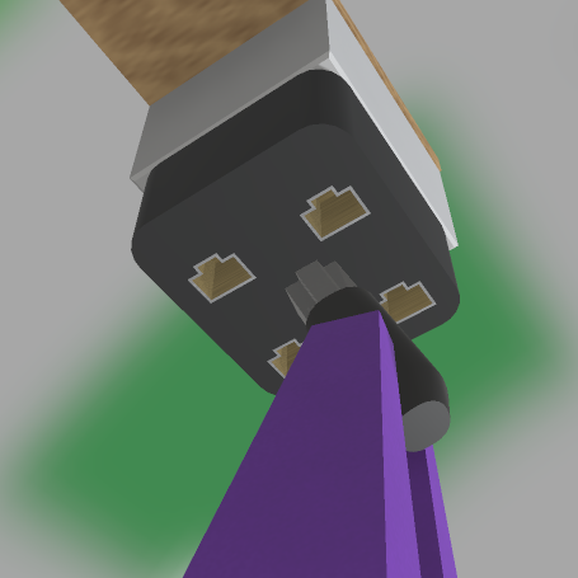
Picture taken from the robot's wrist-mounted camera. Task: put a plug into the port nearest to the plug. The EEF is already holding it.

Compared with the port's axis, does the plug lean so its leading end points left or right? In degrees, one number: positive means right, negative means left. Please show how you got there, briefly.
Leading end at (315, 286)
50 mm back along its center line: (423, 426)
If it were straight, that would be at (321, 474)
The difference has a component of 102.9 px right
At about 6.28 px/mm, that's 102.9 / 6.28 = 16.4 mm
Its tail end leans asin(16.4 / 50) = 19° that way, so its leading end points left
Final answer: -19
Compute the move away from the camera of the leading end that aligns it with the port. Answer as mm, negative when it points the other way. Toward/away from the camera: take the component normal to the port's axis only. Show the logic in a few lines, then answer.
Leading end at (315, 286), port at (335, 214)
Gap along the axis ≈ 24.1 mm
Pushed straight in, it lands at (313, 221)
Its miss has a component of 7.0 px farther from the camera
Scale that way ≈ 3.86 px/mm
Offset = 7.0 / 3.86 = 1.8 mm
Final answer: -1.8
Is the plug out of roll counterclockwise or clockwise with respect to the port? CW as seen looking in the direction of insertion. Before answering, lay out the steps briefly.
Across its leading end, its midline runs from (290, 300) to (340, 272)
Matched to the port, that would run from (294, 304) to (337, 268)
So it's rolled about 13° clockwise
Final answer: Clockwise
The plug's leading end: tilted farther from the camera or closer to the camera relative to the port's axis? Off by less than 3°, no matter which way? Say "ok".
Farther
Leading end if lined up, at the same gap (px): (339, 278)
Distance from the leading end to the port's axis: 5.2 mm
